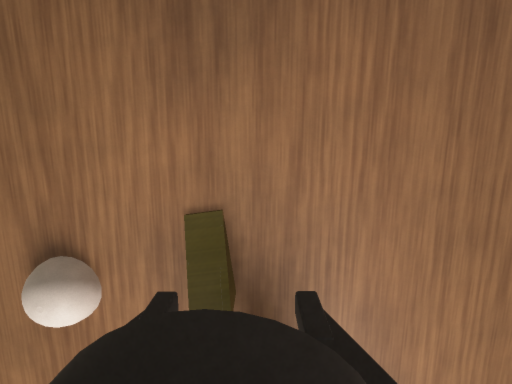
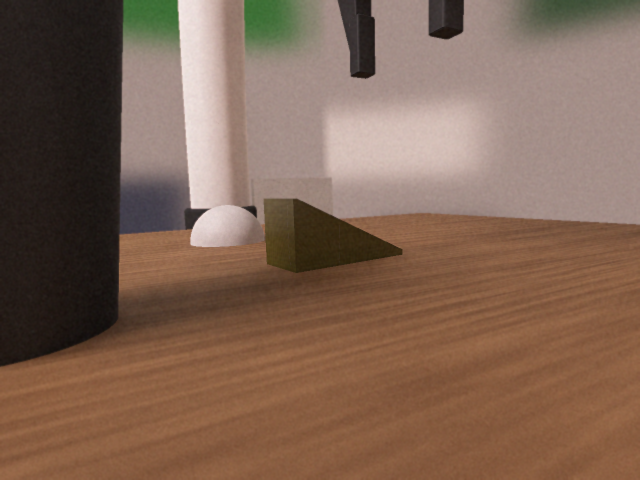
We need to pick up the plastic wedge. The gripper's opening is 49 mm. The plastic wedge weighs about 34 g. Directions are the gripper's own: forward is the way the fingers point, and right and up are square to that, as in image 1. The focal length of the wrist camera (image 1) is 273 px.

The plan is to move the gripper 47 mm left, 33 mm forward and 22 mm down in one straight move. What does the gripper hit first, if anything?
Nothing

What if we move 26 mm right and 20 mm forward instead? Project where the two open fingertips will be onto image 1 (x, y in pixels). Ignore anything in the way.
(242, 278) and (342, 278)

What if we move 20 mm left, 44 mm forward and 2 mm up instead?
(165, 256) and (250, 256)

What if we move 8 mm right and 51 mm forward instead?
(216, 253) and (297, 253)

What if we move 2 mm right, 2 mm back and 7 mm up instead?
(179, 290) and (300, 290)
